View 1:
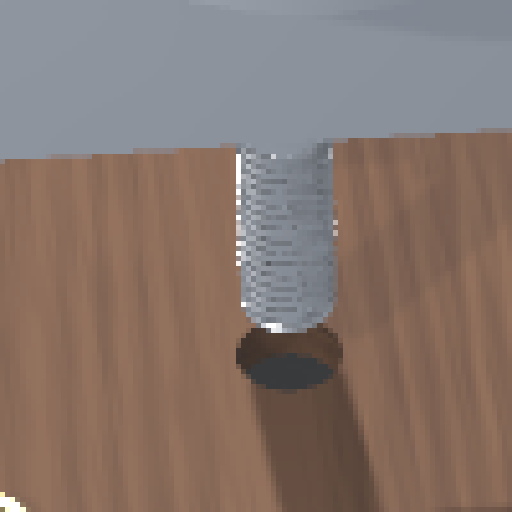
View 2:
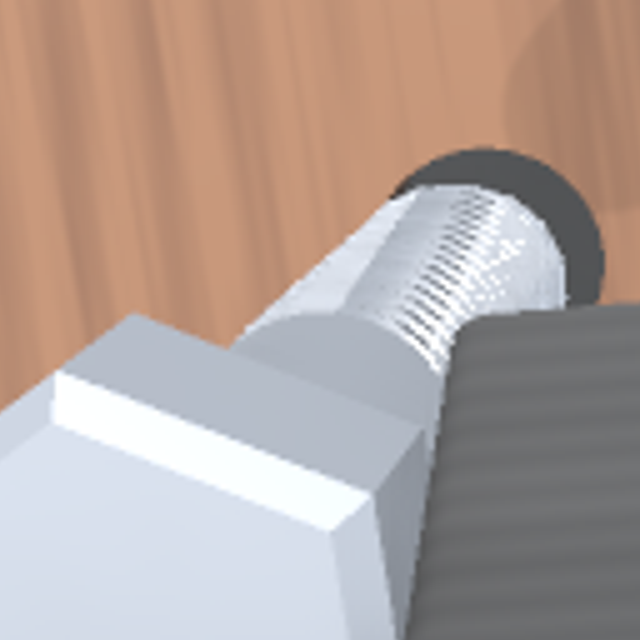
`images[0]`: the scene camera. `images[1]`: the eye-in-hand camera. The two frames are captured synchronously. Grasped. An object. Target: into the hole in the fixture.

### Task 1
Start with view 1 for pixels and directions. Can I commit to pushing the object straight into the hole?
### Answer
Yes. It's lined up and straight, so guide it straight in.

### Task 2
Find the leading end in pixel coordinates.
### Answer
(288, 301)

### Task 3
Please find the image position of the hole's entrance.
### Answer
(289, 354)

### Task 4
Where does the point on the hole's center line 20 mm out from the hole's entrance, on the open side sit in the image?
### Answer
(285, 172)

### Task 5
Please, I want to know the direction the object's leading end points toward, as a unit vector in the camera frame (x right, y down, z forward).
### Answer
[0.00, 0.77, 0.64]

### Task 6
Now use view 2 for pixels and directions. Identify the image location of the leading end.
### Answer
(458, 288)

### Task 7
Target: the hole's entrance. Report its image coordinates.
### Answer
(487, 262)

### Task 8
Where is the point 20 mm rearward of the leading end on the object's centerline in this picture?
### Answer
(319, 450)

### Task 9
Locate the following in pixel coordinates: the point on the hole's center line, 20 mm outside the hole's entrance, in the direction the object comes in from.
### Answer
(368, 407)

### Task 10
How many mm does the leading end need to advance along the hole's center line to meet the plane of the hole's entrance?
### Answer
5.6 mm

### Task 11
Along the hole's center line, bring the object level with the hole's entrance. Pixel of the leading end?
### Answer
(487, 254)

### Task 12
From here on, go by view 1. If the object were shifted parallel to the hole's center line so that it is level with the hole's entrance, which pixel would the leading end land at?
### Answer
(289, 351)

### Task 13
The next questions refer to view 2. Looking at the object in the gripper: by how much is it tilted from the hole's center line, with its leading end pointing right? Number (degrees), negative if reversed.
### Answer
+0.4
